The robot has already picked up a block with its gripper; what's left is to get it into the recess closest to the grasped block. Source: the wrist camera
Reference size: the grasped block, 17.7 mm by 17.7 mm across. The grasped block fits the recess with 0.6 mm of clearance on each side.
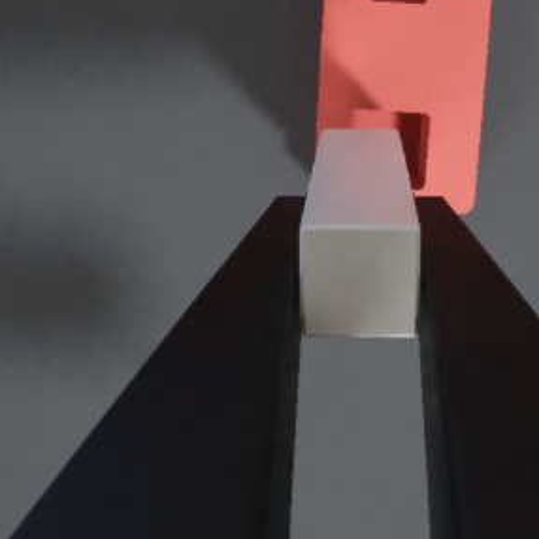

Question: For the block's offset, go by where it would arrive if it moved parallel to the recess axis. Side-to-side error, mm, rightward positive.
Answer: -7 mm
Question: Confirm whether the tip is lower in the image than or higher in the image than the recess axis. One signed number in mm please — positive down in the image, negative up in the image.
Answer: +2
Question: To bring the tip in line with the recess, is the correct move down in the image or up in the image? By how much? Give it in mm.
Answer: up, 2 mm
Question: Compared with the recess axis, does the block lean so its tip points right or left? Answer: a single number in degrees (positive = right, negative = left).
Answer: +3
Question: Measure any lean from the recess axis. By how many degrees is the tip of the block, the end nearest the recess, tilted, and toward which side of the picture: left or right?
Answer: 3° to the right
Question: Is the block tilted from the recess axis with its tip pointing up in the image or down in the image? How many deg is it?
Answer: down, 1 degree
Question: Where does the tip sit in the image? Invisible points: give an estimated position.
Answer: [359, 167]
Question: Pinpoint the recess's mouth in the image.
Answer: [388, 150]
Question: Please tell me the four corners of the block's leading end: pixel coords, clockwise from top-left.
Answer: [323, 131], [396, 131], [395, 201], [324, 201]
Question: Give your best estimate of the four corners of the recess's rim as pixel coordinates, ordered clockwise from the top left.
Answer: [350, 108], [430, 113], [424, 190], [346, 187]
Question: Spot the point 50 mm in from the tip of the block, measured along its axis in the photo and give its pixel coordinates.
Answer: [359, 227]
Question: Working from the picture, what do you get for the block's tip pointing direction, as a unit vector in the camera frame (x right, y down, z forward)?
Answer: [0.00, -0.26, 0.96]
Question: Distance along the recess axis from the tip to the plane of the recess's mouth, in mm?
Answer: Unclear when looking along the axis: probably 4 to 27 mm. A side view would help.
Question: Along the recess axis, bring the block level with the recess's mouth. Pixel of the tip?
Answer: [358, 160]
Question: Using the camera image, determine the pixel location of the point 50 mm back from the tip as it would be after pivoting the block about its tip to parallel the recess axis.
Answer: [372, 229]
